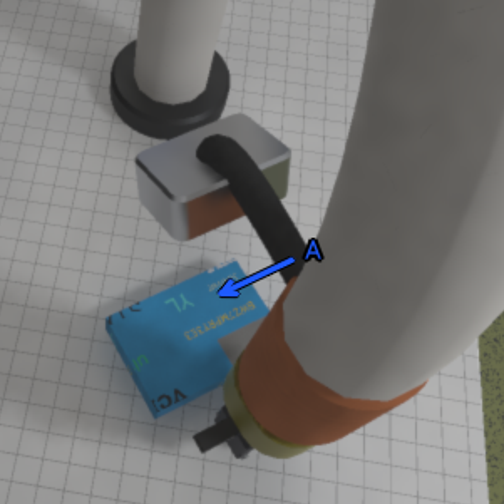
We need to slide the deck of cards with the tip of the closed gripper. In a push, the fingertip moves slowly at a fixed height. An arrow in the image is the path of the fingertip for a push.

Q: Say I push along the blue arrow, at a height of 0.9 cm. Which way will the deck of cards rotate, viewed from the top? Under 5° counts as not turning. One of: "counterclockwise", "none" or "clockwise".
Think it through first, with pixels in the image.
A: The push goes from [291, 260] to [221, 293].
In the image, it goes mostly left.
The center of mass is at [195, 336].
The push's line passes above the center of mass.
Pushing left, above the center of mass, turns it counterclockwise.
Answer: counterclockwise
